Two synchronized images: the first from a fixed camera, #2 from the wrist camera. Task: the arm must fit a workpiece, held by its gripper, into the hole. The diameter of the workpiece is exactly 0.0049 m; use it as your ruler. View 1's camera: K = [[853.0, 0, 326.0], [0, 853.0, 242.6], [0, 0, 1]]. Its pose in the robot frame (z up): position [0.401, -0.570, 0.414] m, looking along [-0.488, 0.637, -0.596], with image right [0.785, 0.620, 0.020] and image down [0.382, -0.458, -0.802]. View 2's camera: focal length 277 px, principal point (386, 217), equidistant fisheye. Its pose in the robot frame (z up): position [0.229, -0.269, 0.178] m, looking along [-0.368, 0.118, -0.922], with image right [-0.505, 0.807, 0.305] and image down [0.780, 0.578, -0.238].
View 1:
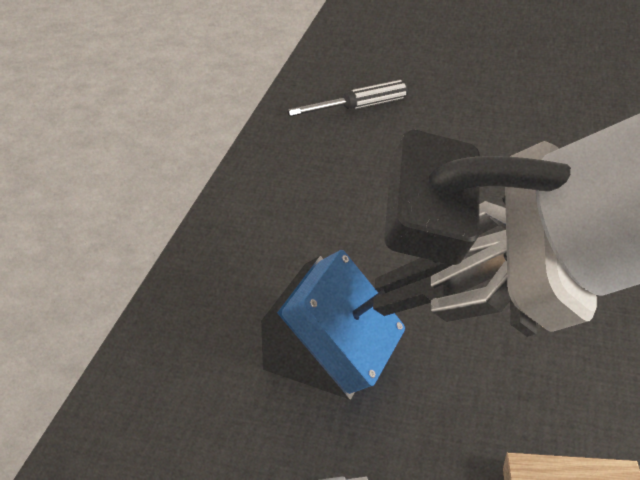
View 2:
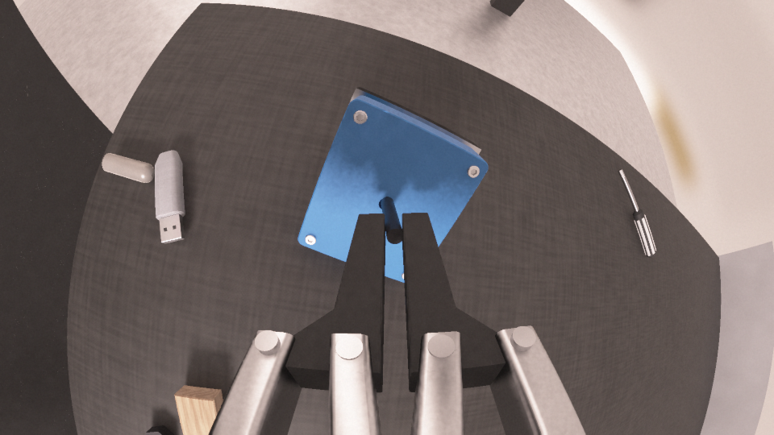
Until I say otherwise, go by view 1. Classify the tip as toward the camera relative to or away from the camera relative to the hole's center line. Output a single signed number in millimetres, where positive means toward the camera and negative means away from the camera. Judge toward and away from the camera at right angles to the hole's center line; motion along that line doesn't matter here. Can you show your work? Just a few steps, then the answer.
View 1: tip at (355, 313), hole at (356, 315)
View 2: tip at (387, 202), hole at (385, 204)
Let g be the gap along the axis, d the offset away from view 1's camera, and s the offset downward in view 1
s ≈ -1.1 mm
In view 1 it looks 0.2 mm out along the axis: 0.76 g + 0.65 d = 0.2
In view 2 it looks 0.6 mm across the axis (right is positive): 0.68 d - 0.73 s = 0.6
Solving: g = 0.5 mm, d = -0.3 mm
Answer: 0.3
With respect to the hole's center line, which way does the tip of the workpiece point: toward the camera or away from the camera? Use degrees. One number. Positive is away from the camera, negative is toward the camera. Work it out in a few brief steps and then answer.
Tip at (355, 313)
20 mm back along its center line: (376, 298)
If it were straight, that would be at (380, 303)
The difference has a component of 1.0 px toward the camera
At about 1.09 px/mm, that's 1.0 / 1.09 = 0.9 mm
Its tail end leans asin(0.9 / 20) = 3° that way, so its tip points away from the camera
Answer: 3
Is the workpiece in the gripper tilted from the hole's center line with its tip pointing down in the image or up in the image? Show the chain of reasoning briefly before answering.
Tip at (355, 313)
20 mm back along its center line: (376, 298)
If it were straight, that would be at (380, 303)
The difference has a component of 5.0 px up in the image
At about 1.76 px/mm, that's 5.0 / 1.76 = 2.8 mm
Its tail end leans asin(2.8 / 20) = 8° that way, so its tip points down in the image
Answer: Down
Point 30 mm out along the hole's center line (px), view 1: (393, 299)
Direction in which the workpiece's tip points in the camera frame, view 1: [-0.58, 0.48, 0.66]
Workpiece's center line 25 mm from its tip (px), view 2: (393, 229)
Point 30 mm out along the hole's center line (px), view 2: (385, 250)
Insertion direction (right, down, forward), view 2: [0.00, -0.49, 0.87]
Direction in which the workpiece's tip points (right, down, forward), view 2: [-0.07, -0.37, 0.93]
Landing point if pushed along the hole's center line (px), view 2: (387, 202)
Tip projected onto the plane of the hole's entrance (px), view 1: (355, 314)
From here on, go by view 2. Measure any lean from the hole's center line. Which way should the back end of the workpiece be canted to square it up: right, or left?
It should be canted left.
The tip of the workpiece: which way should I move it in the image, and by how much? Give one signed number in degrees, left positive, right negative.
-4°
